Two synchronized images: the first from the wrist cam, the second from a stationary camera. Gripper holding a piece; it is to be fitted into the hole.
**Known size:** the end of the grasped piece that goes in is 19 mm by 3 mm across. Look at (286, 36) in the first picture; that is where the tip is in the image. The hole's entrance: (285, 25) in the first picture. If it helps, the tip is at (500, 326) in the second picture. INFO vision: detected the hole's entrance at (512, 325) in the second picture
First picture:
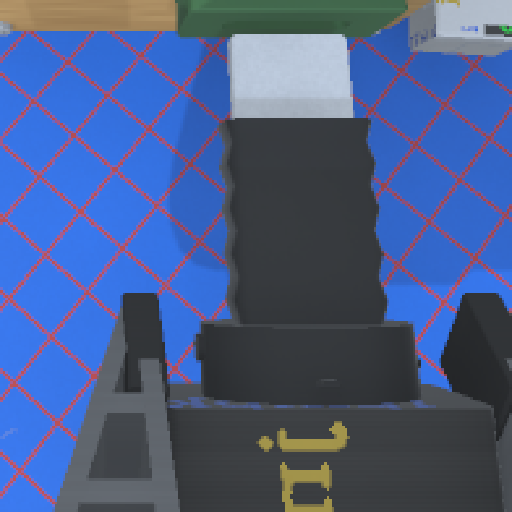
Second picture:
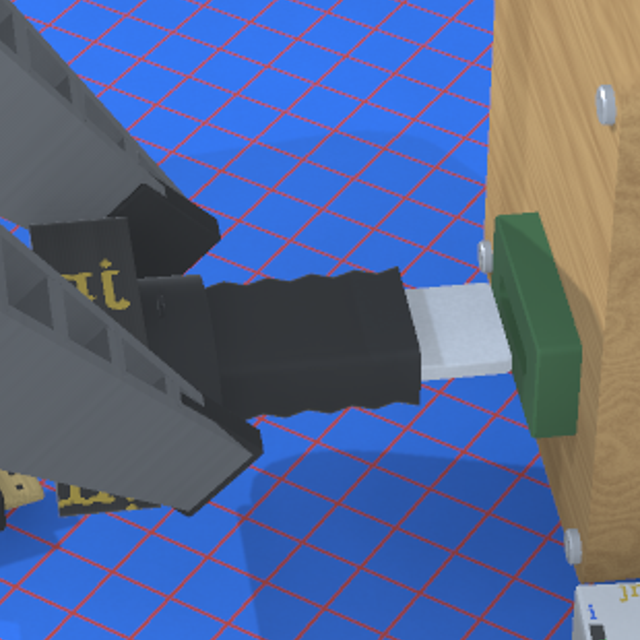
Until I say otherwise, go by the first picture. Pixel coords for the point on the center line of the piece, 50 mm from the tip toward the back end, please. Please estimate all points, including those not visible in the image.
(308, 364)

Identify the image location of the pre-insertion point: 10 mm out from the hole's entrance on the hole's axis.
(289, 85)

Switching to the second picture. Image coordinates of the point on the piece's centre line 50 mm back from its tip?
(171, 356)

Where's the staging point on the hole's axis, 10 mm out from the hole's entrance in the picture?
(447, 331)

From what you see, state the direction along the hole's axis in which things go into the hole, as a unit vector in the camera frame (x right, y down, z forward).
[0.99, -0.09, 0.11]

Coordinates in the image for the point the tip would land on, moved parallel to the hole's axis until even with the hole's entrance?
(512, 325)

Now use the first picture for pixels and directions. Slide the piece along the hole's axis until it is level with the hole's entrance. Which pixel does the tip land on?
(285, 25)

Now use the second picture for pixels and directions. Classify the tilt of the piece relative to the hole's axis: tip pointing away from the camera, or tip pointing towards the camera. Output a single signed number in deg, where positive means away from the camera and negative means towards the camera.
0
